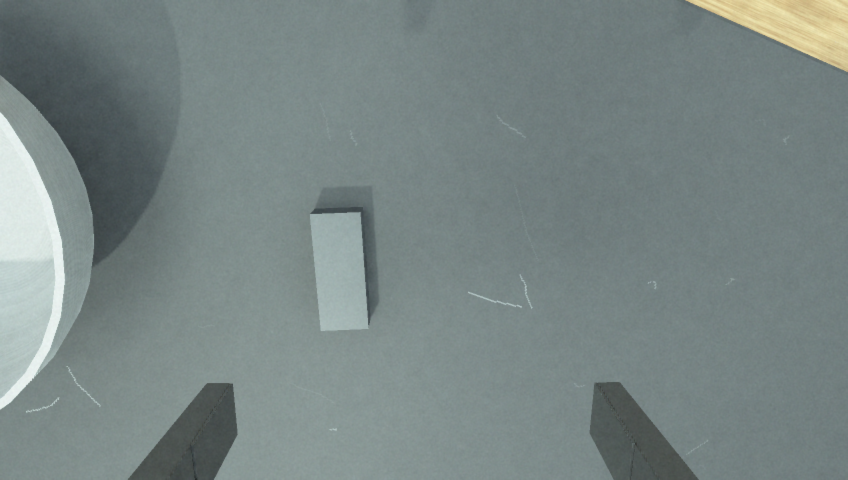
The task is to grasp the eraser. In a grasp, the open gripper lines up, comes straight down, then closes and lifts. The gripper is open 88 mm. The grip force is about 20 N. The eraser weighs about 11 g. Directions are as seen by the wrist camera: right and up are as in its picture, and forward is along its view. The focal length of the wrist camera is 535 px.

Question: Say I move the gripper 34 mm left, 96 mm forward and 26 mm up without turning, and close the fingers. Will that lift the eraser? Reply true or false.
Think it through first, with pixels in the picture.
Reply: Open fingertips: (234, 276) and (441, 276)
Their height above the table: 20 mm
Way in: clear.
Between the pads: nothing. They close 8 mm short of it.
Answer: false

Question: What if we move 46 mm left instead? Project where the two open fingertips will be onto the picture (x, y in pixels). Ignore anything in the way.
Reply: (48, 409) and (406, 407)

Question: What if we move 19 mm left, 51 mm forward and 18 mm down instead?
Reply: (232, 414) and (489, 413)

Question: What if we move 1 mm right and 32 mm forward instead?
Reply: (275, 376) and (562, 375)
